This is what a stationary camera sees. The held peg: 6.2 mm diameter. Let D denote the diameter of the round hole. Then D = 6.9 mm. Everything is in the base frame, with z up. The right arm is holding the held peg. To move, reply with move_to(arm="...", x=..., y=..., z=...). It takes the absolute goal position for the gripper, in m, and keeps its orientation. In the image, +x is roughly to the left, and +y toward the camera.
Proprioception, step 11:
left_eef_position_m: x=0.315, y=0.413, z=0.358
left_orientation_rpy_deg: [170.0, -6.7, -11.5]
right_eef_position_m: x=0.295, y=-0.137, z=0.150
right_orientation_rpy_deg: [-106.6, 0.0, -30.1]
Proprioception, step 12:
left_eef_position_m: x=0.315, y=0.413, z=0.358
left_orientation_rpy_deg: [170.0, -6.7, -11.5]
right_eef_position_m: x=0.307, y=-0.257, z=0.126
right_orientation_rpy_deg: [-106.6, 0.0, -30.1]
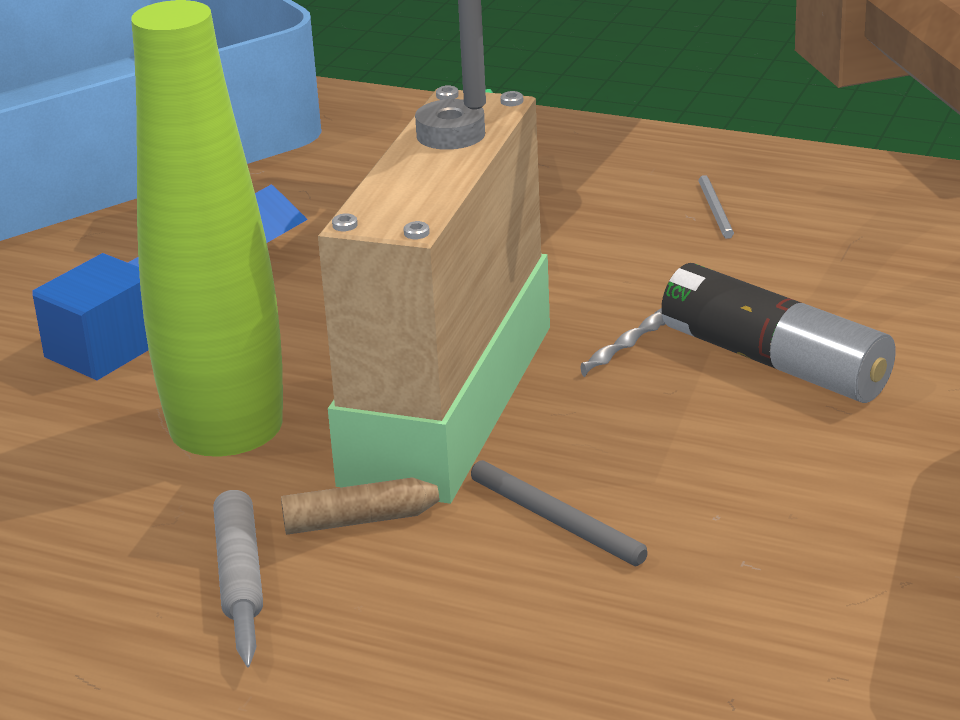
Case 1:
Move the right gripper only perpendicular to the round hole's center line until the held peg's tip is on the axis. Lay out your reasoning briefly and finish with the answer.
Now at x=0.307, y=-0.257, z=0.126
Move by x=0.007, y=0.001, z=0.000
x: 0.307 + 0.007 = 0.314
y: -0.257 + 0.001 = -0.256
z: 0.126 + 0.000 = 0.126
Final answer: move_to(arm="right", x=0.314, y=-0.256, z=0.126)
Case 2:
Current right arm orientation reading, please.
[-106.6, 0.0, -30.1]
